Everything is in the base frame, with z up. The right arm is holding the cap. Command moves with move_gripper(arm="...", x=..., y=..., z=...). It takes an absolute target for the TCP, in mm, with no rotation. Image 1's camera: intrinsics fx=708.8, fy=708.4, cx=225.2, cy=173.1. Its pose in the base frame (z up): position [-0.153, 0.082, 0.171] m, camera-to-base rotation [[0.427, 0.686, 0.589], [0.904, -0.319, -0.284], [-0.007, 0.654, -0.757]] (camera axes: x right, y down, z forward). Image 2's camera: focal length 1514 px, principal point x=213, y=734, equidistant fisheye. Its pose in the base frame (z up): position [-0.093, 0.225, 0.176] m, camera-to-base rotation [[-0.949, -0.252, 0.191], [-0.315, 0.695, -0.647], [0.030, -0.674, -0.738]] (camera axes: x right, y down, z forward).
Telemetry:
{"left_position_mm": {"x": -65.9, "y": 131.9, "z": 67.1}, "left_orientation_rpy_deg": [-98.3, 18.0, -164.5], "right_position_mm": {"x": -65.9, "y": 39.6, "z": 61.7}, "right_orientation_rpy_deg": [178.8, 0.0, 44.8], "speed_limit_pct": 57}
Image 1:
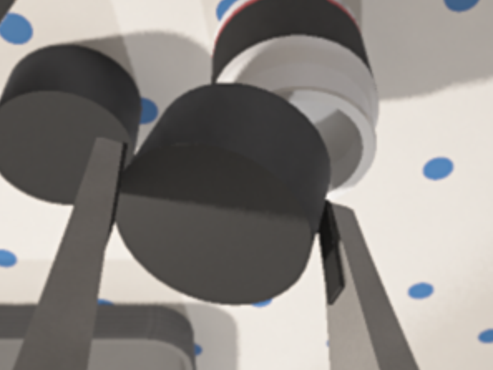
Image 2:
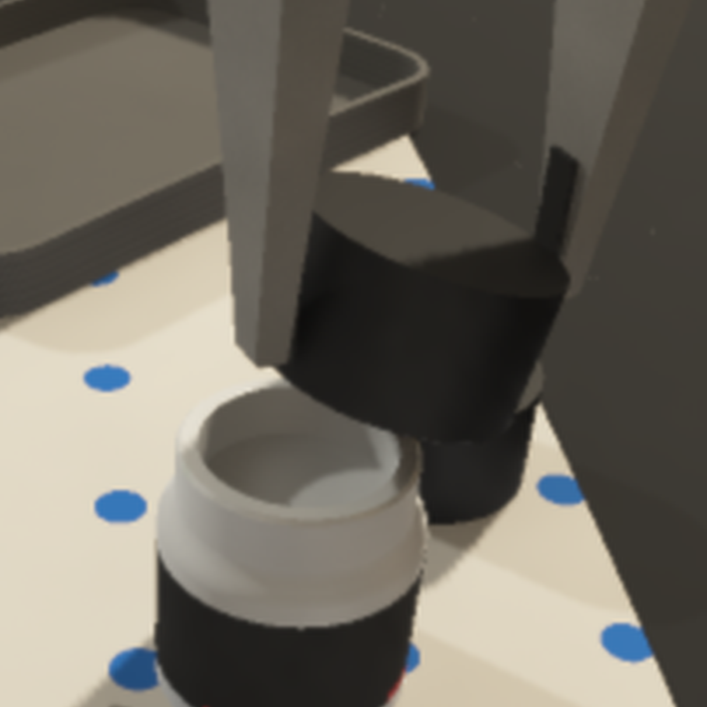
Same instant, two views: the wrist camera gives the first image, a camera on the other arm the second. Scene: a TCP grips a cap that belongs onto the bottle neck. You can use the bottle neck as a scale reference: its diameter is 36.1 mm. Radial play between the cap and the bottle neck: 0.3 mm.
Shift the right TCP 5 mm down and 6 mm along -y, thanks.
move_gripper(arm="right", x=-65.9, y=33.6, z=56.7)
